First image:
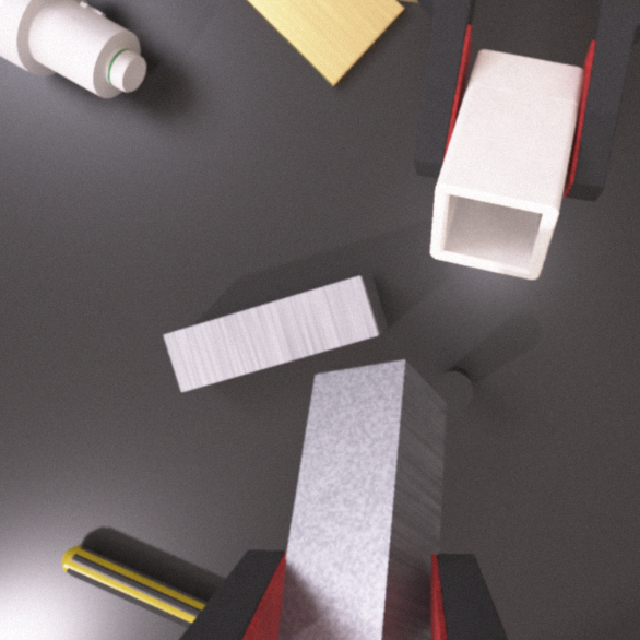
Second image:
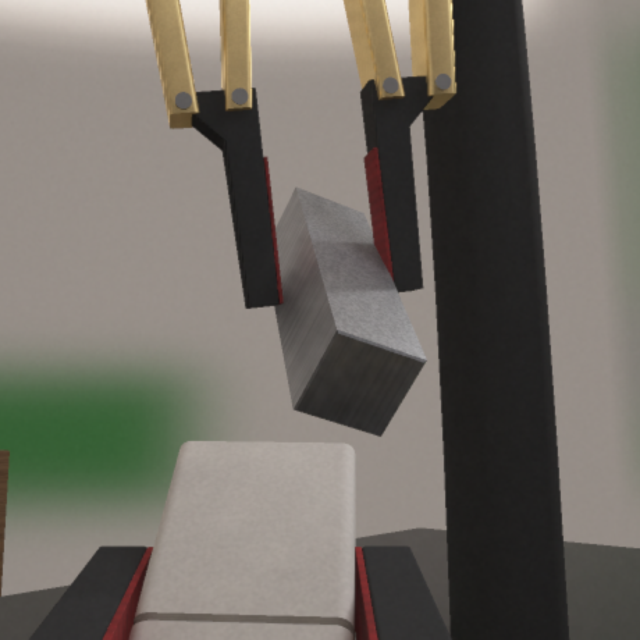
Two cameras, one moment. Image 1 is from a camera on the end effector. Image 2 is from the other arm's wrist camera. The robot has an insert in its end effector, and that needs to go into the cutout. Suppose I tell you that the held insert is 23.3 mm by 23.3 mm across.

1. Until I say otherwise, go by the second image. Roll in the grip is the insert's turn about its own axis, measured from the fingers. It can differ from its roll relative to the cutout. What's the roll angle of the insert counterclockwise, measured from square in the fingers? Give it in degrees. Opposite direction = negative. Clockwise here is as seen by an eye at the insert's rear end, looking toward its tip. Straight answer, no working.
26.3
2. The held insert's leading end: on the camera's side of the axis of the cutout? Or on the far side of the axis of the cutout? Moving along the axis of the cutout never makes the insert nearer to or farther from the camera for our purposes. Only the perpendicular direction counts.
far side
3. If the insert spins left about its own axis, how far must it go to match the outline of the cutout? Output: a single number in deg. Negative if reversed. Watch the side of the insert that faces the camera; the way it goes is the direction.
26.8
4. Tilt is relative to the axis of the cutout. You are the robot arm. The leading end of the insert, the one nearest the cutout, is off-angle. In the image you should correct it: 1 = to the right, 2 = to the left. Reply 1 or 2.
2
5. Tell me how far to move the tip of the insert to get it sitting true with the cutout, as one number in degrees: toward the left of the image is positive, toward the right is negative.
10.1°
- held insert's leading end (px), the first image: [382, 387]
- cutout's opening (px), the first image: [489, 235]
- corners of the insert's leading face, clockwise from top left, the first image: [318, 373], [404, 359], [443, 400], [363, 411]
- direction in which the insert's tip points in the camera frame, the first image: [0.07, -0.85, 0.53]
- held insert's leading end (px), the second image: [360, 386]
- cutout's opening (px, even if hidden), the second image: [270, 508]
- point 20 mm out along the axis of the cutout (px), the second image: [279, 437]
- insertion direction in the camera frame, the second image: [-0.05, 0.44, -0.90]
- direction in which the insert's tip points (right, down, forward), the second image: [0.12, 0.43, -0.89]
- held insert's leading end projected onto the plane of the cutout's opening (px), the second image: [360, 536]
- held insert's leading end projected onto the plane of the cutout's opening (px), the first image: [428, 237]
